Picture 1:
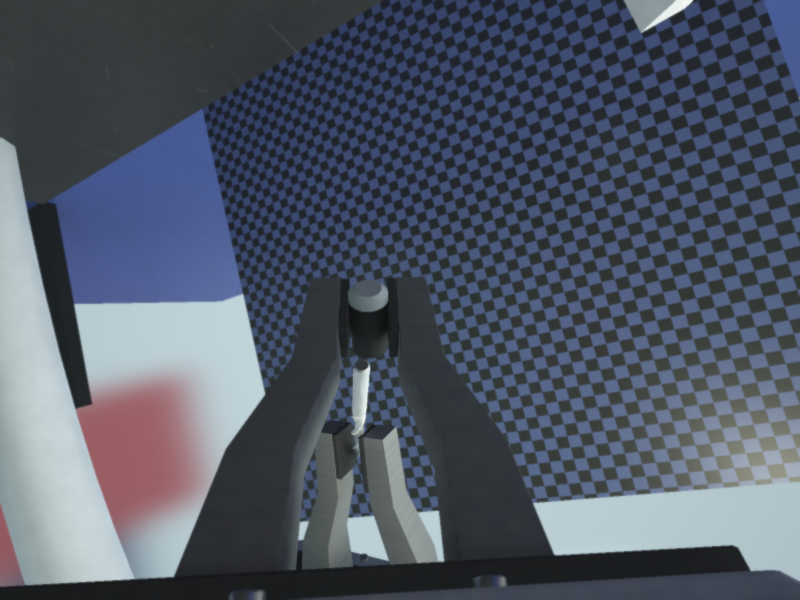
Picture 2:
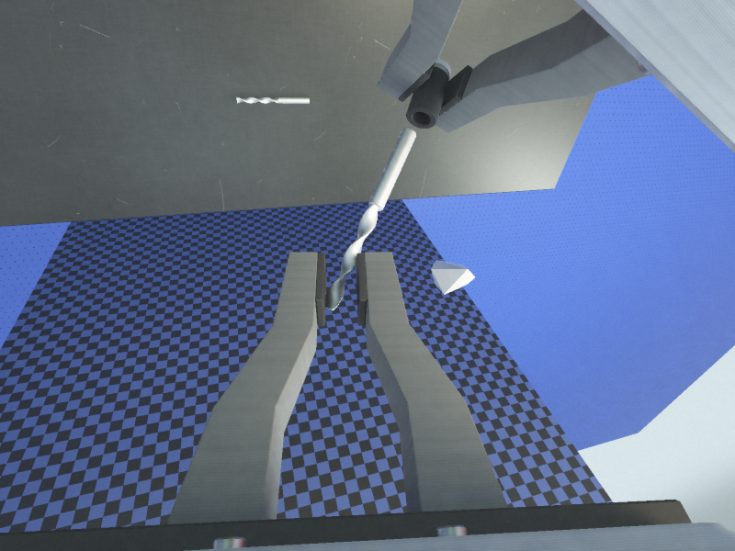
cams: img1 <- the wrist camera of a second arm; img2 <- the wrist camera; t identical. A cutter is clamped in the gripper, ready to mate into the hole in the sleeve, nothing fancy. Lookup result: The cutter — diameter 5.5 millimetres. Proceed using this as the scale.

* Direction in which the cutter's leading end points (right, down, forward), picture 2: [0.40, -0.90, 0.16]
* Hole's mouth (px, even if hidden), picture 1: x=370, y=346
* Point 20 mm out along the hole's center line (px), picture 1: x=372, y=384
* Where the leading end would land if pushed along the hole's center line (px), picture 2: x=415, y=113
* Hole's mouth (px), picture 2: x=421, y=118
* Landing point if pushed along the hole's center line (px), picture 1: x=360, y=348
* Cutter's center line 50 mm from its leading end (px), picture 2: x=352, y=256

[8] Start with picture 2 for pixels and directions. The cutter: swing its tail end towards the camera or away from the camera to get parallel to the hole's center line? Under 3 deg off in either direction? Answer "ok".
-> Towards

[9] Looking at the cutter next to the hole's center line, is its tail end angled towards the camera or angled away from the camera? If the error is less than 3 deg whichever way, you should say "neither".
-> Away
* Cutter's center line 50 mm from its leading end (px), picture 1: x=357, y=433
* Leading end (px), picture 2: x=409, y=131
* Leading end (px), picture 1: x=361, y=365

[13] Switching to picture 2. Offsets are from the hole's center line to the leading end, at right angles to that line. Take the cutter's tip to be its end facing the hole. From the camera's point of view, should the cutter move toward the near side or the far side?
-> Toward the far side.

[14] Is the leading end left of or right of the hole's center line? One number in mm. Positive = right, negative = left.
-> -2.6

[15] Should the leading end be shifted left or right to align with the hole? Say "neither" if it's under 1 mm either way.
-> Right
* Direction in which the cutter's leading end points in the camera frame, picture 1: [0.10, -0.69, -0.72]
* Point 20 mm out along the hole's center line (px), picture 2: x=406, y=165

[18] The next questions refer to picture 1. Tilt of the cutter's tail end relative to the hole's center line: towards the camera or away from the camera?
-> Away

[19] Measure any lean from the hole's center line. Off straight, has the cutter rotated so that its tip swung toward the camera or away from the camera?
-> Toward the camera
